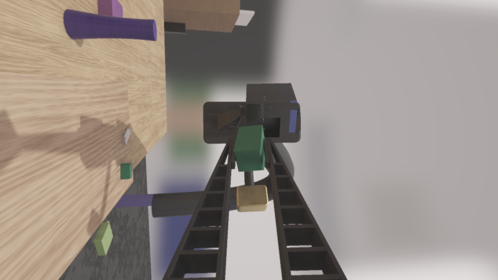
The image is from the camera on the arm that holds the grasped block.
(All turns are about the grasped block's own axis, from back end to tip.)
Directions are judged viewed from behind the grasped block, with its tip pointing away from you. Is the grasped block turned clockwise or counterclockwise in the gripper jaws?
counterclockwise

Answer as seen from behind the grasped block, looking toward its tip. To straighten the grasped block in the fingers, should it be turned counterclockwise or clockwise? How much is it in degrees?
8° clockwise

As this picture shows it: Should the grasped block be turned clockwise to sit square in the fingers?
yes
